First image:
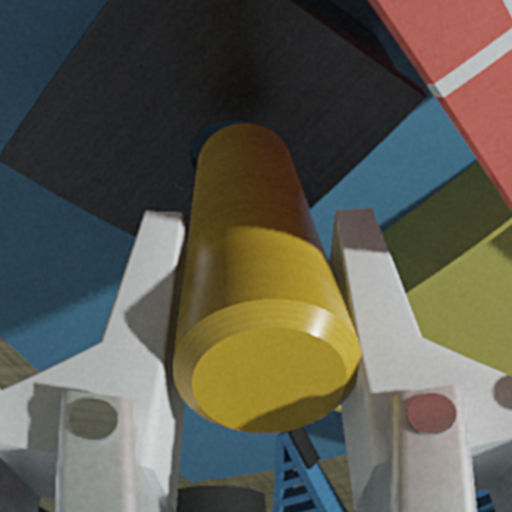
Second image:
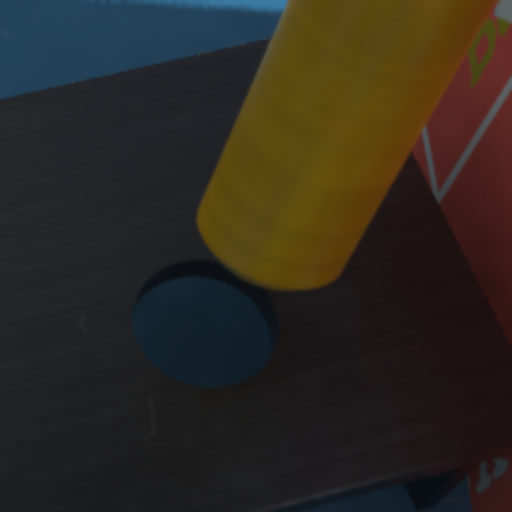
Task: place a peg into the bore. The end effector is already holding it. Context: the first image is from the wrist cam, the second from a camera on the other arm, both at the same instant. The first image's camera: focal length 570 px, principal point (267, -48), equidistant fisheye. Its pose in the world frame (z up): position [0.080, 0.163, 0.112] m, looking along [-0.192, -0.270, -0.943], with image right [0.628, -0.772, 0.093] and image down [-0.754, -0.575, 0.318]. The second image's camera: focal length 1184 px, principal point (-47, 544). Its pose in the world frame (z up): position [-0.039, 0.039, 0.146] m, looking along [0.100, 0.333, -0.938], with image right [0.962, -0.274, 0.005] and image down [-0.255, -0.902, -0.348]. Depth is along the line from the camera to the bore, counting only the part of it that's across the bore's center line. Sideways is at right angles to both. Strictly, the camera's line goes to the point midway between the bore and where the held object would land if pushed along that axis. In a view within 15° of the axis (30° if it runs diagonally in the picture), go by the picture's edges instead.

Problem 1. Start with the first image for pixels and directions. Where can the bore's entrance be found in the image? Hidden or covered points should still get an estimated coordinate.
(231, 154)
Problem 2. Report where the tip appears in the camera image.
(244, 164)
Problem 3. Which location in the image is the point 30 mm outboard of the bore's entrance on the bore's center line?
(238, 251)
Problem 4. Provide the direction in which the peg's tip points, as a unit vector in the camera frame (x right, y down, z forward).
[-0.07, 0.03, 1.00]
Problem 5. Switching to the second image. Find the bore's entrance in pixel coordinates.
(205, 322)
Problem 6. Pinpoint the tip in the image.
(264, 249)
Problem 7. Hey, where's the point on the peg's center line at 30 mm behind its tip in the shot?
(377, 24)
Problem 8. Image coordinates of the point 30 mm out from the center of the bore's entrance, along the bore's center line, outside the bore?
(261, 178)
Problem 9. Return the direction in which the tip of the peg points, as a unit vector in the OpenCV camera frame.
[-0.19, 0.60, 0.78]
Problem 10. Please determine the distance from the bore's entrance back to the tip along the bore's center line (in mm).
11.2 mm
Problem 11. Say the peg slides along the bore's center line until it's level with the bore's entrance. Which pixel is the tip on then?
(243, 298)
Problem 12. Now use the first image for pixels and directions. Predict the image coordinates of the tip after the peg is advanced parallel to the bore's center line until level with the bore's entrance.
(241, 132)
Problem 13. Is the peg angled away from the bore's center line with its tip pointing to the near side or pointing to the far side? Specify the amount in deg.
far side, 20°
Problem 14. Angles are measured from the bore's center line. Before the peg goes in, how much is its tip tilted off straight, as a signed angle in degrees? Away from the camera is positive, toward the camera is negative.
+20°
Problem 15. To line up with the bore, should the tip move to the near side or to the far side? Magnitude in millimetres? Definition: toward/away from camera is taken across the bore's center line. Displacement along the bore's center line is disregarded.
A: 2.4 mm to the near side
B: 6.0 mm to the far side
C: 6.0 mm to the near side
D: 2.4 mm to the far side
B
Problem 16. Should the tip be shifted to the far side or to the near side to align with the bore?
far side
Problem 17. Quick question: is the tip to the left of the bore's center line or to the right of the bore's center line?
right
